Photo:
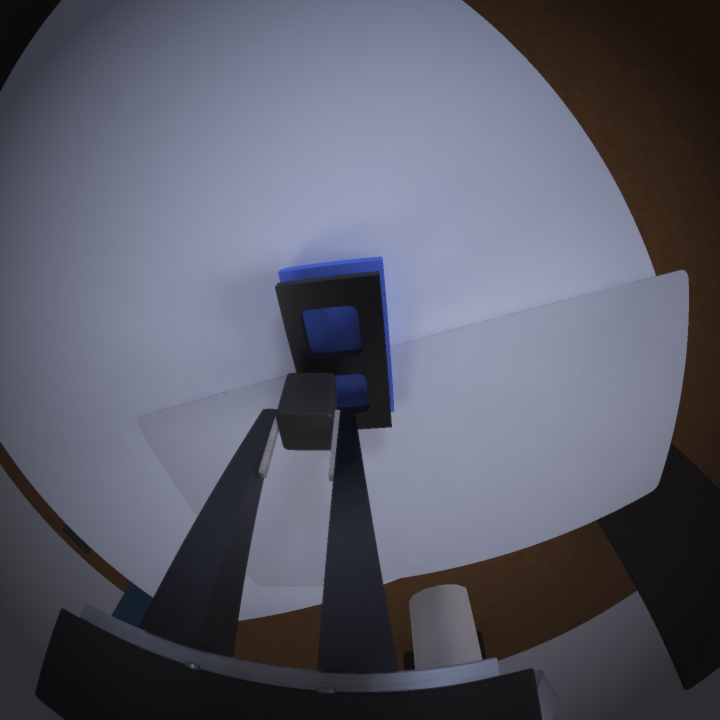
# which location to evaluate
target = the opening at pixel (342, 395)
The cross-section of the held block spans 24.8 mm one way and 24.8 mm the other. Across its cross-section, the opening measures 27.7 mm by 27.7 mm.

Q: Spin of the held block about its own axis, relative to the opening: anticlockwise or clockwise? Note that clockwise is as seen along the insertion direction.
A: Clockwise
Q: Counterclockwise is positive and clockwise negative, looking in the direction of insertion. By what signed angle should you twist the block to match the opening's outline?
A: +6°
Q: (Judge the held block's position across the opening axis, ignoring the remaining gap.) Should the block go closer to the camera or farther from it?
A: Farther
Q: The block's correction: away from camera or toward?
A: Away from the camera.
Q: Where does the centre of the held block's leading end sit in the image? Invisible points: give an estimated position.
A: (312, 391)
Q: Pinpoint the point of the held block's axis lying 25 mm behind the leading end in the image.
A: (307, 426)
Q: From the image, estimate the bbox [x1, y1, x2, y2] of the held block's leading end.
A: [287, 373, 336, 408]
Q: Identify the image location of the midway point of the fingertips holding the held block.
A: (308, 412)
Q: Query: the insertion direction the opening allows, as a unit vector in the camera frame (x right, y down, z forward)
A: [0.02, -0.55, 0.83]
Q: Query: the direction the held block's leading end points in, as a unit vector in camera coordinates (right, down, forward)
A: [-0.02, -0.56, 0.83]
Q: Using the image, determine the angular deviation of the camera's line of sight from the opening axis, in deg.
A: 40 degrees
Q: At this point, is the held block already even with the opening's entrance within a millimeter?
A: No
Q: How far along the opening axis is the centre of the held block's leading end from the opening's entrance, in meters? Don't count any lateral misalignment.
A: 0.0096 m
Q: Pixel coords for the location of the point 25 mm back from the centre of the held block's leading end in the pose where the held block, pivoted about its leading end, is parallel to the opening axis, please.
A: (304, 425)
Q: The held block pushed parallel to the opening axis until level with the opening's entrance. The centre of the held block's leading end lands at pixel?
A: (315, 380)
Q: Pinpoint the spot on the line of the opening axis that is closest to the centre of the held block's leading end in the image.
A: (341, 406)
